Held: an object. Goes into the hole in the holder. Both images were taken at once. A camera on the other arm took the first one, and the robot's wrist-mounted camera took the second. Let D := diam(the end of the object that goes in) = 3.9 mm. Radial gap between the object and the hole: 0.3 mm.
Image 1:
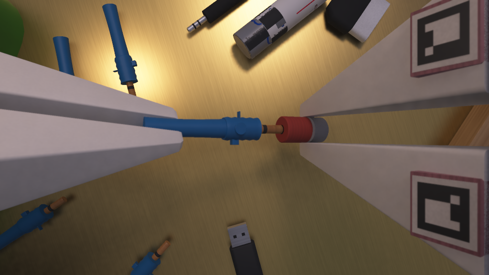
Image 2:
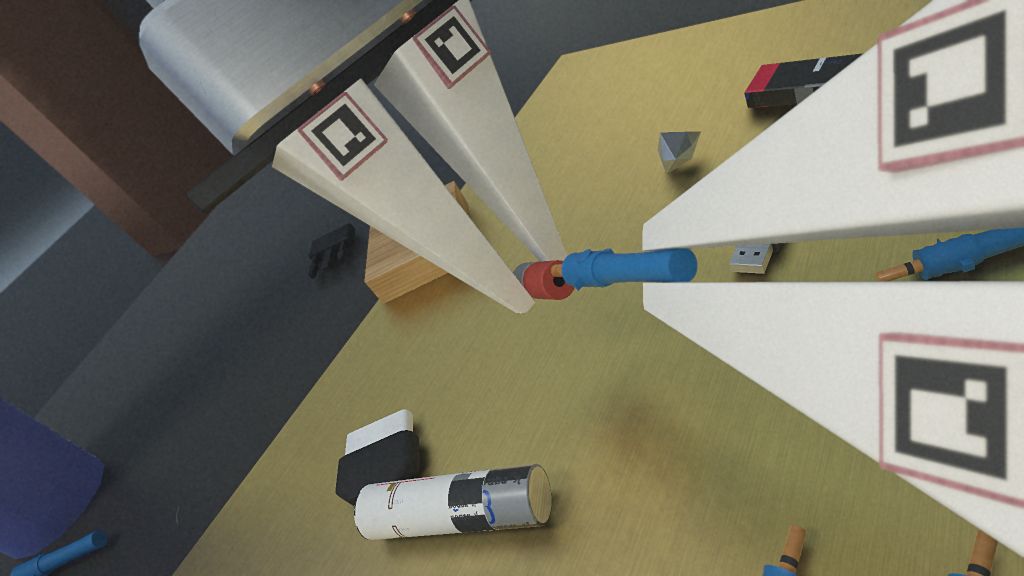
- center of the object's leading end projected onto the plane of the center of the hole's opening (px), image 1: [285, 129]
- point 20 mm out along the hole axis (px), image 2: [593, 279]
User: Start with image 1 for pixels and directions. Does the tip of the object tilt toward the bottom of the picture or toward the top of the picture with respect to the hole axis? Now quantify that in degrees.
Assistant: 0°
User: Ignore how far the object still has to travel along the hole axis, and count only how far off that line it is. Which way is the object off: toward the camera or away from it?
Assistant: Toward the camera, 3.8 mm.
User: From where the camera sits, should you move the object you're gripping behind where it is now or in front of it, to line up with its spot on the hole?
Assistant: Behind
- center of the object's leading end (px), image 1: [280, 129]
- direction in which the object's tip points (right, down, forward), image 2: [-0.42, 0.00, 0.91]
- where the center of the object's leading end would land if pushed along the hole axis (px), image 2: [552, 270]
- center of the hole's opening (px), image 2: [559, 280]
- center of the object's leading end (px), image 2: [556, 270]
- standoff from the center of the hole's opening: 2.7 mm
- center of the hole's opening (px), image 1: [281, 129]
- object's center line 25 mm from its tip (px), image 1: [229, 128]
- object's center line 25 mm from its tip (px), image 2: [600, 268]
